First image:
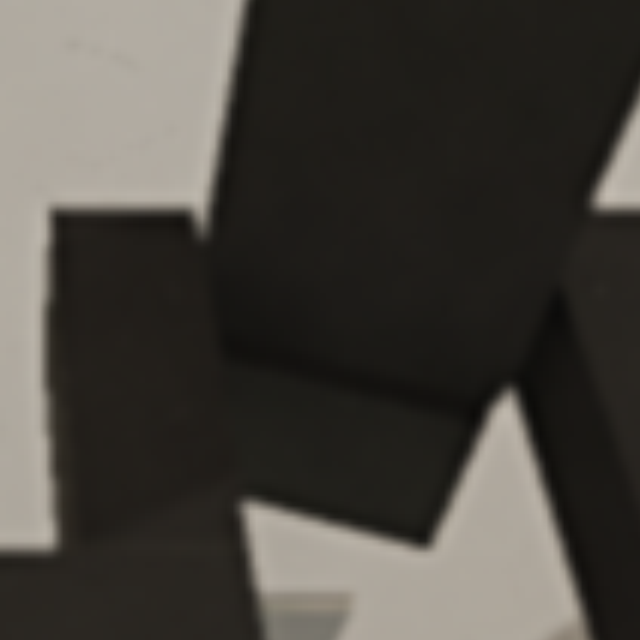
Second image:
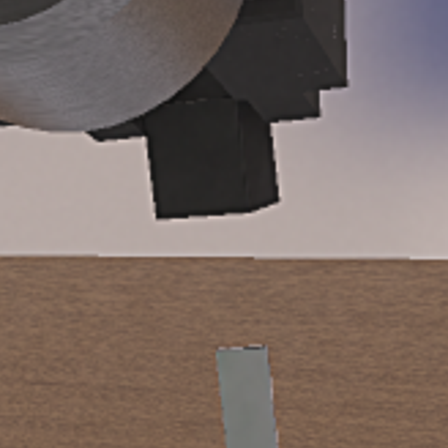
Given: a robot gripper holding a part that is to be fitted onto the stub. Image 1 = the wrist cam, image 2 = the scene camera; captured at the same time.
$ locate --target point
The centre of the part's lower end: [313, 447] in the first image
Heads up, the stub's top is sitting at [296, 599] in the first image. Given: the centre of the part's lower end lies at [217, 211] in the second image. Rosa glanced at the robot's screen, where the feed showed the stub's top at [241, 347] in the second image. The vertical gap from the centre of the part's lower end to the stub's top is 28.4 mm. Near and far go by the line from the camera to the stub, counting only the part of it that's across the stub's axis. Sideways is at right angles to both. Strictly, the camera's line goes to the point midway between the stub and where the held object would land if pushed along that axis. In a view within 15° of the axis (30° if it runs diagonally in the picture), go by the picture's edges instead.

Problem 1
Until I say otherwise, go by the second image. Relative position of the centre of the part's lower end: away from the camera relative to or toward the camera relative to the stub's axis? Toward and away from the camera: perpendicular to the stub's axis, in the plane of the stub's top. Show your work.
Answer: The second image: leading end at [217, 211], stub at [241, 347]
The first image: leading end at [313, 447], stub at [296, 599]
Let g be the gap along the axis, d the offset away from the second image's camera, and s the offset to the right in the second image
s ≈ -2.0 mm
In the second image it looks 28.5 mm out along the axis: 0.97 g + 0.23 d = 28.5
In the first image it looks 12.2 mm out along the axis: 0.37 g + 0.72 d + 0.58 s = 12.2
Solving: g = 28.4 mm, d = 3.9 mm
Final answer: away
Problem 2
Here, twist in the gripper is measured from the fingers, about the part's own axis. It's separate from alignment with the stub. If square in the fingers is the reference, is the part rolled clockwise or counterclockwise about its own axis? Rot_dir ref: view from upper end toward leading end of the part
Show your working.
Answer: Across its leading end, its midline runs from [170, 214] to [266, 207]
Square in the fingers, that would run from [164, 217] to [271, 204]
So it's rolled about 18° clockwise
Final answer: clockwise
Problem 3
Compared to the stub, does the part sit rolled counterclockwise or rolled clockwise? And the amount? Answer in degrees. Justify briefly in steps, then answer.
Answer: Across its leading end, its midline runs from [170, 214] to [266, 207]
Matched to the stub, that would run from [164, 217] to [271, 204]
So it's rolled about 18° clockwise
Final answer: clockwise, 18°
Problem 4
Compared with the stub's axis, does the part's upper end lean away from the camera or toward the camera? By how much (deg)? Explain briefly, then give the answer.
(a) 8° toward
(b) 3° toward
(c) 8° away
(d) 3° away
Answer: If it were straight, the part would be seen about 80° from end-on
It's seen about 83° from end-on
Its upper end leans 83 - 80 = 3° away from the camera, so its leading end points toward the camera
Final answer: d
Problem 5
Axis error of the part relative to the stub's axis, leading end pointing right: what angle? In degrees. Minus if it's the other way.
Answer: 1
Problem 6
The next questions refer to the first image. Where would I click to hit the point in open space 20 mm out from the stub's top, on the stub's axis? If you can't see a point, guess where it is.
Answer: [332, 521]
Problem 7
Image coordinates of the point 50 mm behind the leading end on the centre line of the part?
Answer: [416, 111]
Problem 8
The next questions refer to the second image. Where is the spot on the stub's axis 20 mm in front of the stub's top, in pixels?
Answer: [231, 253]
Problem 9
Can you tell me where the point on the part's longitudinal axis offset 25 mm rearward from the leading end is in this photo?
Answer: [203, 89]
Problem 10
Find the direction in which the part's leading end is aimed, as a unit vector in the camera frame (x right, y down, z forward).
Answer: [0.16, 0.95, 0.26]
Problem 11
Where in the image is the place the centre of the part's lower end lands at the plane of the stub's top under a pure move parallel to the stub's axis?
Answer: [231, 344]
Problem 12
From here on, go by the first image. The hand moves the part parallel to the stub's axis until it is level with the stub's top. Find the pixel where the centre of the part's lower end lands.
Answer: [265, 565]
